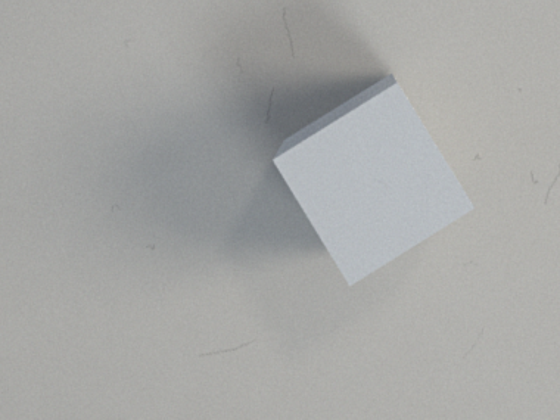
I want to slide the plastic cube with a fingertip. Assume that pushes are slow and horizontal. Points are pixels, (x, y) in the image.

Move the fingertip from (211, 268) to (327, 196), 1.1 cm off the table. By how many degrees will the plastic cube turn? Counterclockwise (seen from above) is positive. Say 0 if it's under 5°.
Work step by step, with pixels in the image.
In the image, it goes mostly right.
The center of mass is at (372, 171).
The push's line passes through the center of mass.
Pushing right, through the center of mass, slides it with almost no turn.
Answer: 0
